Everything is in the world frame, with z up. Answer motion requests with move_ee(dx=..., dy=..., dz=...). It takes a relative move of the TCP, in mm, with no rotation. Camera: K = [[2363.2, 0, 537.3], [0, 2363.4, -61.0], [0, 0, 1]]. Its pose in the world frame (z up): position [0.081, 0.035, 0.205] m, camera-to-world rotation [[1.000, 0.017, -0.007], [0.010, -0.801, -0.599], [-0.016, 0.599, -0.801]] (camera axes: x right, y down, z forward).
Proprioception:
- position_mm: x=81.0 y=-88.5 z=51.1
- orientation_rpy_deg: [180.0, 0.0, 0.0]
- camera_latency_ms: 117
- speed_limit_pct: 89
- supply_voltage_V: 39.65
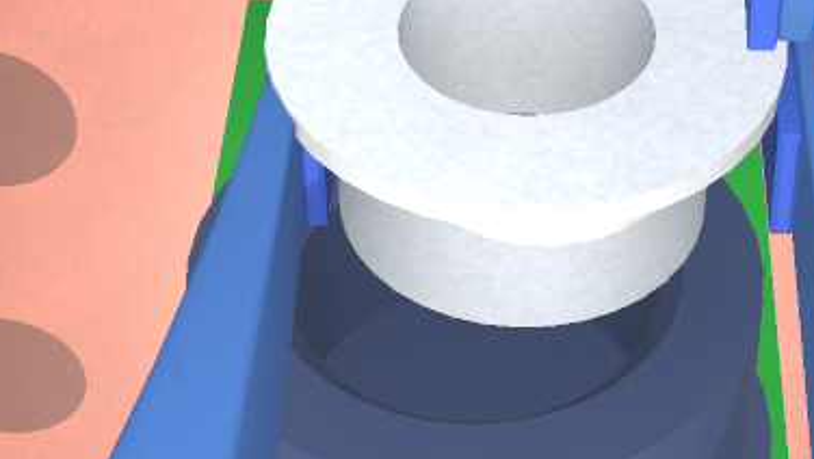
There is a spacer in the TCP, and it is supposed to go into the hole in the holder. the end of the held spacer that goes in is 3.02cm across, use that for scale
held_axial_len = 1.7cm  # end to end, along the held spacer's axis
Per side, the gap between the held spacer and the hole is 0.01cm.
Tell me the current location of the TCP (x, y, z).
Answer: x=81.0 y=-88.5 z=51.1
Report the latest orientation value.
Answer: [180.0, 0.0, 0.0]
